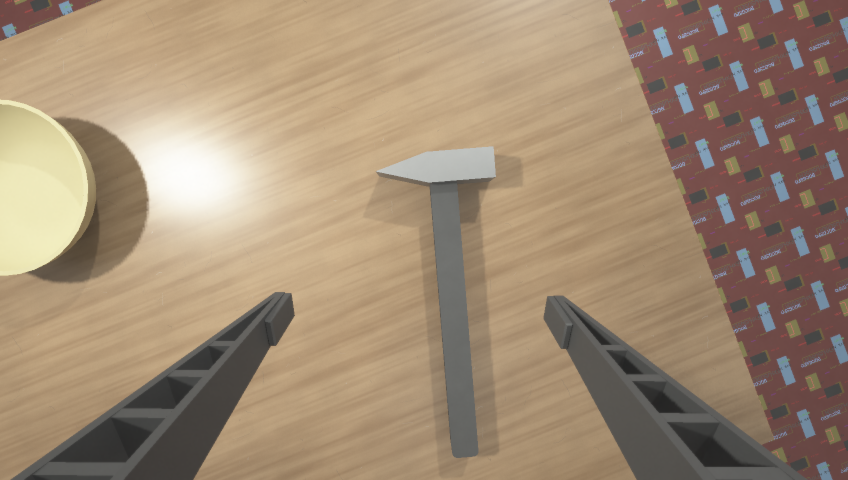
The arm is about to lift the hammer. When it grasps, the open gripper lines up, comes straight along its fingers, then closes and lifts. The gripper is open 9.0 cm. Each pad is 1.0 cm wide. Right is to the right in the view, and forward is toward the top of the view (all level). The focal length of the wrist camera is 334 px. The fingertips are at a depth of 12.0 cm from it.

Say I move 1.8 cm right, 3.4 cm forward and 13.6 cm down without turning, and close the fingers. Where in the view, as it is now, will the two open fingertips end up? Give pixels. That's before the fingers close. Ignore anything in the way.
(385, 221) and (503, 223)

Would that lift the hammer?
Yes

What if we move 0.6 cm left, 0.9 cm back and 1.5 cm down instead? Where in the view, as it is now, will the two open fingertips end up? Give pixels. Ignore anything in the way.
(294, 318) and (516, 320)

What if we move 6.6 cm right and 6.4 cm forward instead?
(478, 123) and (730, 128)
